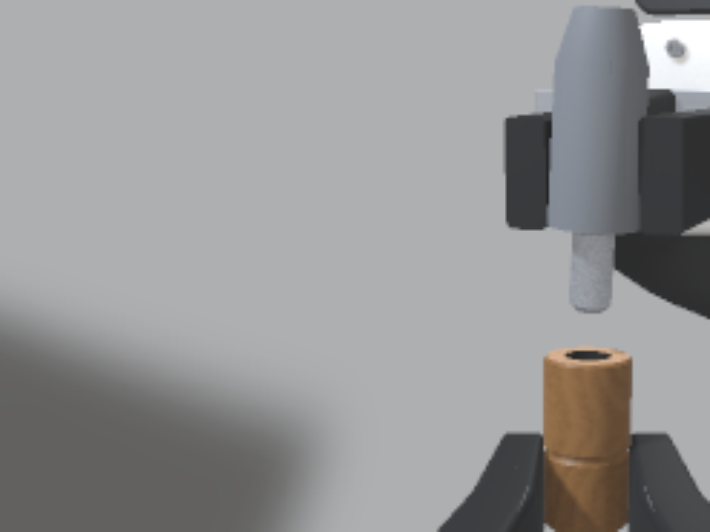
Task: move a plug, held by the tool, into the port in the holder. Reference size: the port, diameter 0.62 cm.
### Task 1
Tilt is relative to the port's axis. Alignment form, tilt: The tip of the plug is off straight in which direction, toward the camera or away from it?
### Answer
The tip is off straight by 5° away from the camera.
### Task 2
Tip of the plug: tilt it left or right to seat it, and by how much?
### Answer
Right by 2°
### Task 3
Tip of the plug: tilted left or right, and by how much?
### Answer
Left by 2°
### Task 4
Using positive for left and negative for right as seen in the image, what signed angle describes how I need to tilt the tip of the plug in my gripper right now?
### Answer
-2°
